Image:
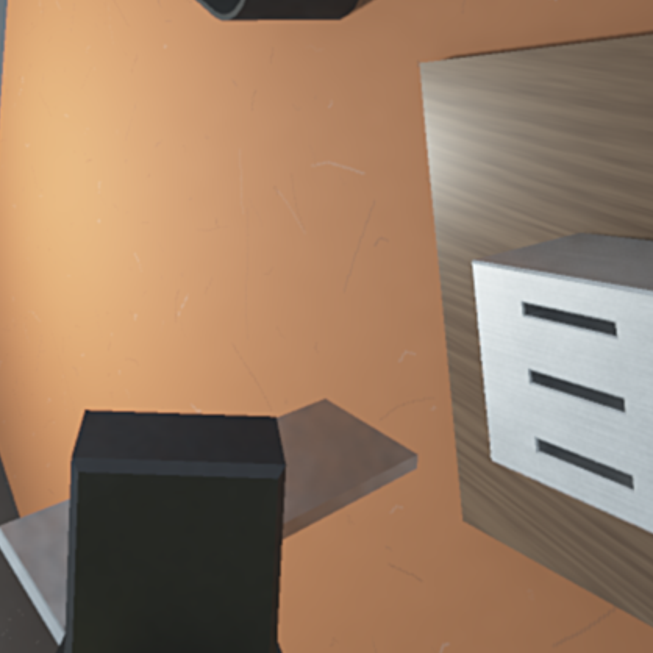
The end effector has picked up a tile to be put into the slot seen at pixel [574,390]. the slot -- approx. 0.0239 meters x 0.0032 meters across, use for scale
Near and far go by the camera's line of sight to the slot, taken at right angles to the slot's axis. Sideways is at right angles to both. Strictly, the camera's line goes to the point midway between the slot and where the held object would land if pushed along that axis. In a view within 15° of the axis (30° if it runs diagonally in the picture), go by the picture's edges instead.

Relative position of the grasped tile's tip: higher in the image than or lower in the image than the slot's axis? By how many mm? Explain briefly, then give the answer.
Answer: Tip at x=368, y=430, slot at x=574, y=390
Gap along the axis ≈ 65.2 mm
Pushed straight in, it lands at x=568, y=352
Its miss has a component of 37.9 px toward the top of the picture
Scale that way ≈ 4.83 px/mm
Offset = 37.9 / 4.83 = 7.8 mm
=> 7.8 mm higher
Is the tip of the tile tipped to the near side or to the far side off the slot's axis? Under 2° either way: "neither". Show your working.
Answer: If it were straight, the tile would be seen about 53° from end-on
It's seen about 47° from end-on
Its back end leans 53 - 47 = 6° to the near side, so its tip points to the far side
=> far side
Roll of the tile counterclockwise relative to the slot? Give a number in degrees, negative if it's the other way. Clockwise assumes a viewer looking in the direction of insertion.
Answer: -9
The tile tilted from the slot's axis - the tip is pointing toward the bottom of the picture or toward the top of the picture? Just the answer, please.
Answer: up
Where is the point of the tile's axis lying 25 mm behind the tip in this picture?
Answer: x=274, y=473
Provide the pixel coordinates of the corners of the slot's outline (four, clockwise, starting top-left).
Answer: x=529, y=370, x=623, y=399, x=624, y=413, x=530, y=383
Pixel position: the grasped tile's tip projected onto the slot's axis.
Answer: x=374, y=478
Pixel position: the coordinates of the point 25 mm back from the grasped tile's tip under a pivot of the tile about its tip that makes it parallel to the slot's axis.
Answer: x=265, y=471
